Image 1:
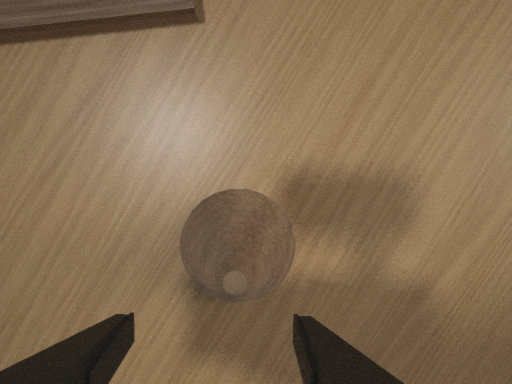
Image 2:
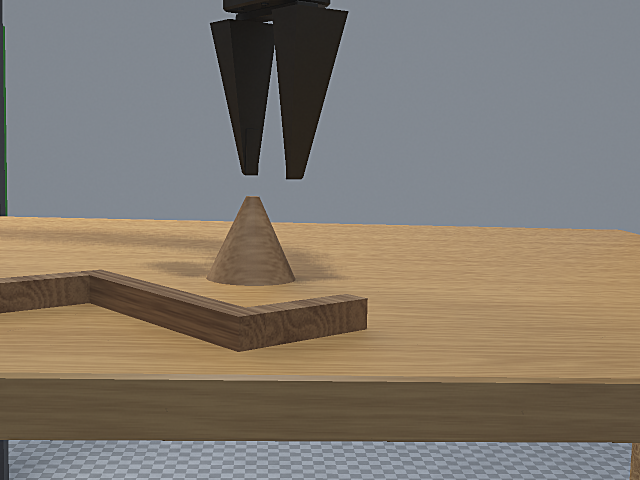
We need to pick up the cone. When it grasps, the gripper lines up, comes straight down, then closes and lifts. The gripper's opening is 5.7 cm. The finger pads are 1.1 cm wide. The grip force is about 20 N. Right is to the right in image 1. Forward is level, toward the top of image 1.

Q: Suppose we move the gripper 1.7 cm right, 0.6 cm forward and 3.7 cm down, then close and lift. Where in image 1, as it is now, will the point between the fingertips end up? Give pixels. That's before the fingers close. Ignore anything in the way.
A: [257, 277]

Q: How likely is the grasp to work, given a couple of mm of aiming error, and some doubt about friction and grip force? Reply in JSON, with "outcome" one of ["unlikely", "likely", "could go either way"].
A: {"outcome": "could go either way"}

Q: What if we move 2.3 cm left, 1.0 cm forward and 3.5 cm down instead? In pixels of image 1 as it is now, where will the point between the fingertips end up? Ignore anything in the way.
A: [169, 271]

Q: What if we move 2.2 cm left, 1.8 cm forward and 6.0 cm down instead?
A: [182, 241]

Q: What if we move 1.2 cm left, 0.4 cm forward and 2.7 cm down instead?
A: [192, 290]
